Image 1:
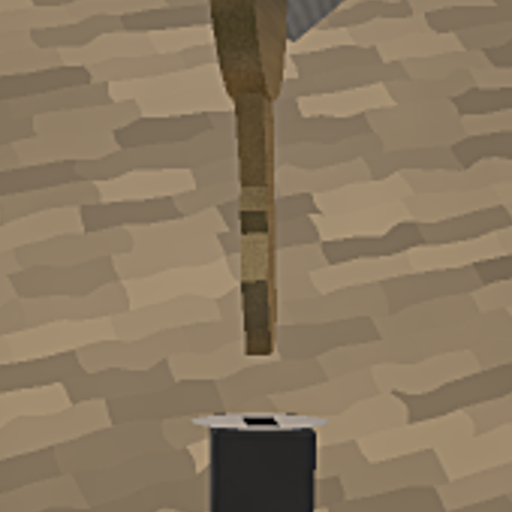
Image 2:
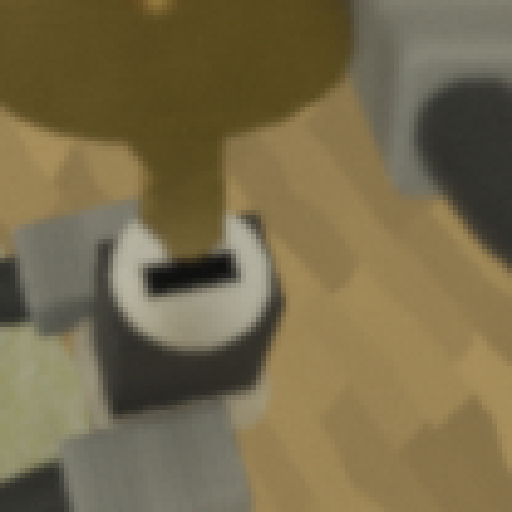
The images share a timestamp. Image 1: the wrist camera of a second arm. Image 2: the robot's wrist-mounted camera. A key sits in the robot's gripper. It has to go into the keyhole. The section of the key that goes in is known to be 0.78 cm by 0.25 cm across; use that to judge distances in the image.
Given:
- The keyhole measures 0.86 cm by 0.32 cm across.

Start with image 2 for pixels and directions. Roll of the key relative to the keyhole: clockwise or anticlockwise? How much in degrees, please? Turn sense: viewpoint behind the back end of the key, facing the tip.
clockwise, 12 degrees
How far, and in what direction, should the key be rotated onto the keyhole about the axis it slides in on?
12 degrees counterclockwise
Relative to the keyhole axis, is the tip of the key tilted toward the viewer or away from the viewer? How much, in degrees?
0 degrees
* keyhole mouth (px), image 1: (260, 421)
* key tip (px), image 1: (260, 352)
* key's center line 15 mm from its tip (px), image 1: (256, 187)
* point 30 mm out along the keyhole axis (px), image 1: (267, 94)
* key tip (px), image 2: (180, 245)
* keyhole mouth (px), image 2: (190, 273)
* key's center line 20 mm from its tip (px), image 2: (170, 136)
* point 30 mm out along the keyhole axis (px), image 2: (221, 123)
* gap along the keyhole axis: 6.8 mm
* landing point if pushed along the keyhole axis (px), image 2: (175, 274)
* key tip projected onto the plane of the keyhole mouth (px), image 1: (258, 423)
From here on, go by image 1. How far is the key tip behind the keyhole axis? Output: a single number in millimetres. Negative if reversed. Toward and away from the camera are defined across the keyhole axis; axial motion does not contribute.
-1.3
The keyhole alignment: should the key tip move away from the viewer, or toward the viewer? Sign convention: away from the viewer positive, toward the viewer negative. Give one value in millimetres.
1.3
